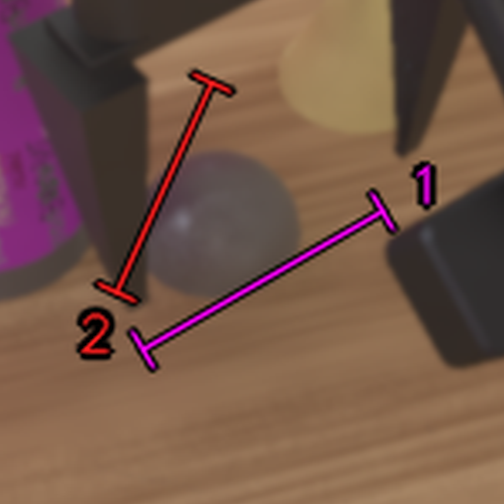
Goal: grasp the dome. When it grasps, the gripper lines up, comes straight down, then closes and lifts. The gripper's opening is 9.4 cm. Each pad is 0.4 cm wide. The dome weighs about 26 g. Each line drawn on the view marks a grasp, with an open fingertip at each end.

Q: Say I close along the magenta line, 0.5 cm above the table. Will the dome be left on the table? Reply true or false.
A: true
